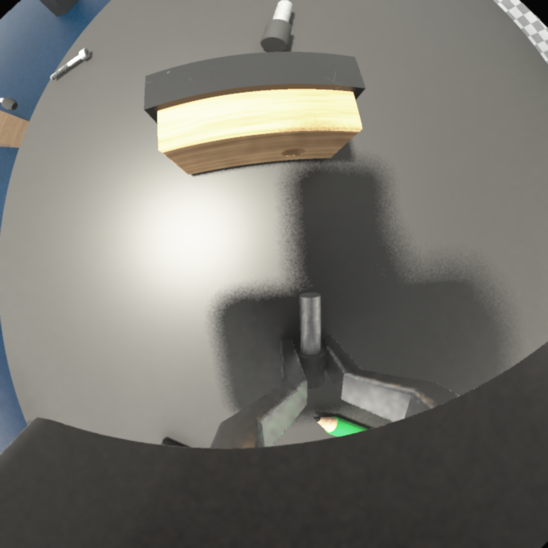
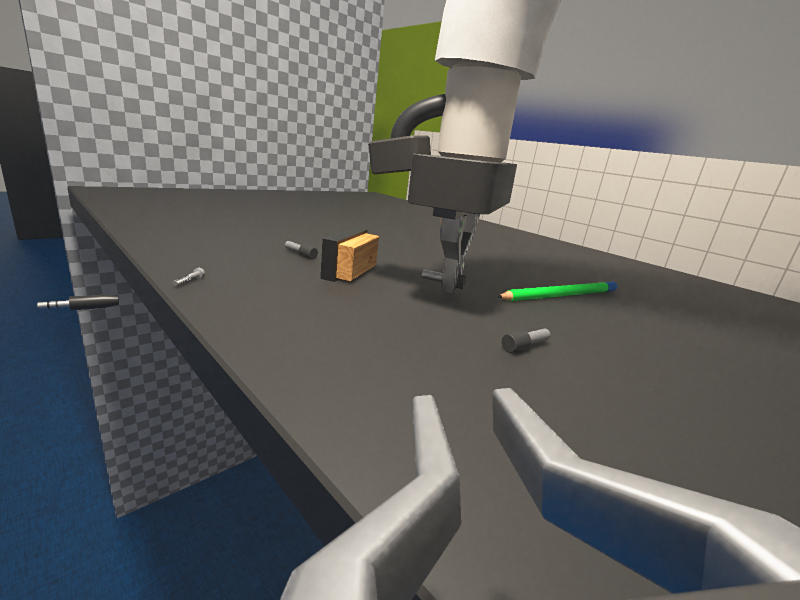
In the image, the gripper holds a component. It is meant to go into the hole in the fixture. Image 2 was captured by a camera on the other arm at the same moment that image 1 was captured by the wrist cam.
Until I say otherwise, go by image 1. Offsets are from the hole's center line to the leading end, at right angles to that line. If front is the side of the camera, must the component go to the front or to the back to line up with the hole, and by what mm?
To the front, 2 mm.

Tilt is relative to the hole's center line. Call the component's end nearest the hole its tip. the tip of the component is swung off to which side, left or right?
right

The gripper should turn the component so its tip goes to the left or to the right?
So the tip goes to the left.
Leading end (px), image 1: (310, 295)
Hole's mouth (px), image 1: (293, 152)
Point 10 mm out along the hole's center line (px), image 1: (297, 181)
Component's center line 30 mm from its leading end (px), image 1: (310, 369)
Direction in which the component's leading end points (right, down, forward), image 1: [-0.07, -0.98, -0.20]
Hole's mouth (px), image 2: (370, 260)
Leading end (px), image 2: (423, 273)
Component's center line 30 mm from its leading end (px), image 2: (457, 281)
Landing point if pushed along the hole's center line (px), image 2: (370, 262)
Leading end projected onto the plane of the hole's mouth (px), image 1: (292, 154)
